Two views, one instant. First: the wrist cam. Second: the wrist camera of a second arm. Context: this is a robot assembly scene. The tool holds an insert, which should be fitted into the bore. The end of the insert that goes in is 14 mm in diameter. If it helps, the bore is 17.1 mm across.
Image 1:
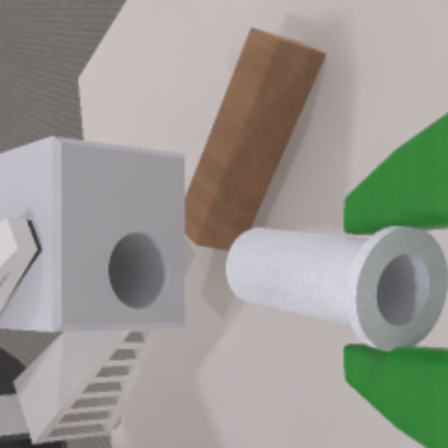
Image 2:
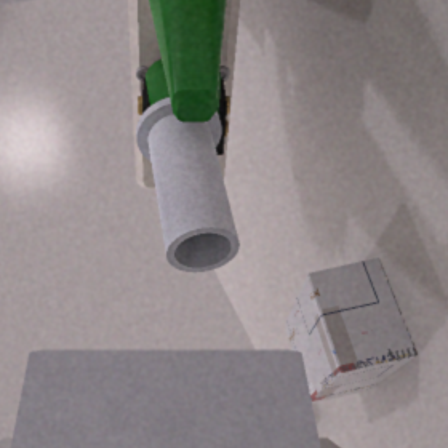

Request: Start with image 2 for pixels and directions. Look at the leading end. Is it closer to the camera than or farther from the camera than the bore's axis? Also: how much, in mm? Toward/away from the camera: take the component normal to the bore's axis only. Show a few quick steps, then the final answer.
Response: Image 2: leading end at [203, 251], bore at [190, 394]
Image 1: leading end at [256, 265], bore at [139, 270]
Let g be the gap along the axis, d the offset away from image 2's camera, and s the offset to the right in image 2
s ≈ 3.3 mm
In image 2 it looks 26.3 mm out along the axis: 0.86 g - 0.52 d + 0.01 s = 26.3
In image 1 it looks 0.1 mm across the axis (down is positive): -0.99 d + 0.13 s = 0.1
Solving: g = 30.7 mm, d = 0.3 mm
Answer: 0.3 mm farther
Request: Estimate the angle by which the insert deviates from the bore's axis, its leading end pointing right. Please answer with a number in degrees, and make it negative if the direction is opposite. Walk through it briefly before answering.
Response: Leading end at [203, 251]
30 mm back along its center line: [180, 141]
If it were straight, that would be at [197, 157]
The difference has a component of 15.7 px left
At about 4.51 px/mm, that's 15.7 / 4.51 = 3.5 mm
Its tail end leans asin(3.5 / 30) = 7° that way, so its leading end points right
Answer: 7
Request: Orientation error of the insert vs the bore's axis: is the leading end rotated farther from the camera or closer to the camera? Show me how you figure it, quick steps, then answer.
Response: Leading end at [203, 251]
30 mm back along its center line: [180, 141]
If it were straight, that would be at [197, 157]
The difference has a component of 17.6 px closer to the camera
At about 3.75 px/mm, that's 17.6 / 3.75 = 4.7 mm
Its tail end leans asin(4.7 / 30) = 9° that way, so its leading end points farther from the camera
Answer: farther
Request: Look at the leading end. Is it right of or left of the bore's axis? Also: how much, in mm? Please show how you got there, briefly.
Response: Leading end at [203, 251], bore at [190, 394]
Gap along the axis ≈ 30.9 mm
Pushed straight in, it lands at [212, 395]
Its miss has a component of 22.0 px right
Scale that way ≈ 6.63 px/mm
Offset = 22.0 / 6.63 = 3.3 mm
Answer: 3.3 mm right
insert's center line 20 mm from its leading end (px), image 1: [335, 278]
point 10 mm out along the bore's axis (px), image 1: [169, 269]
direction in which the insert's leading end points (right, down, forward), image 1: [-0.42, -0.15, 0.90]
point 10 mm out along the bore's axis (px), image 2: [188, 340]
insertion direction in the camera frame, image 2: [0.00, 0.71, -0.70]
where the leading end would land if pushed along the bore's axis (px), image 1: [151, 270]
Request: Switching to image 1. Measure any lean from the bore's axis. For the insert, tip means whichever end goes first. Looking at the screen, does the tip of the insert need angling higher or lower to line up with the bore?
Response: Lower
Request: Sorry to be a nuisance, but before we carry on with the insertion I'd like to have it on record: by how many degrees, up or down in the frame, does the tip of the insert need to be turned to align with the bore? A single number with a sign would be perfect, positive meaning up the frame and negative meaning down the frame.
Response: -8°
